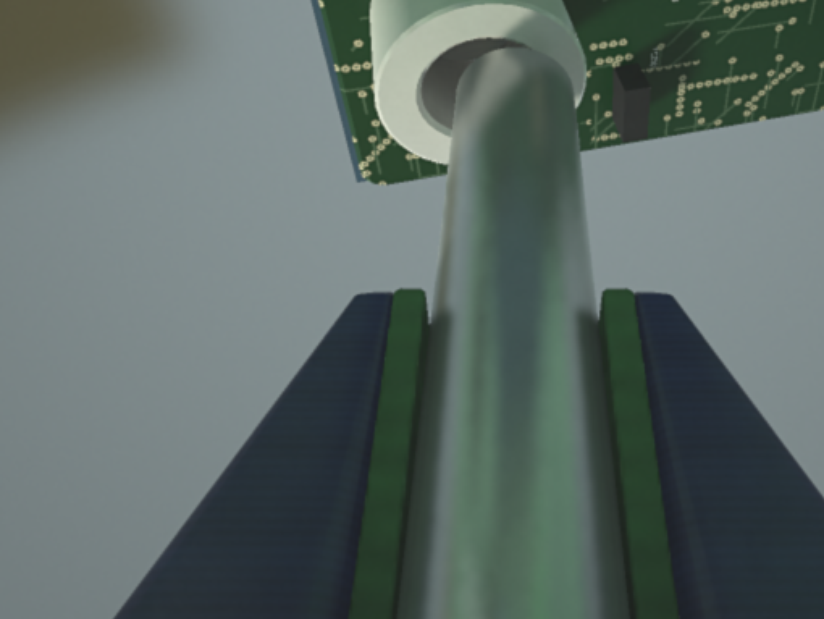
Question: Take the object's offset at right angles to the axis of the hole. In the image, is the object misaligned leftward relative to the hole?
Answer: No
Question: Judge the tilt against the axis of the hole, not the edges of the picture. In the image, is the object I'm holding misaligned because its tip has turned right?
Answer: Yes
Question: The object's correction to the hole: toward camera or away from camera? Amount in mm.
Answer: Toward camera, 1 mm.
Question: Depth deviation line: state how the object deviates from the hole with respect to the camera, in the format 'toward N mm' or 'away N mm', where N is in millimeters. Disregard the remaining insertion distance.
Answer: away 1 mm
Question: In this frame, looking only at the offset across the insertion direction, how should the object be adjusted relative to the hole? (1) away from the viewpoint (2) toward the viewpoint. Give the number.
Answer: 2
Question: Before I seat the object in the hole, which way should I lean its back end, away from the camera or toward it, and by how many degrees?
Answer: Away from the camera, by 6 degrees.
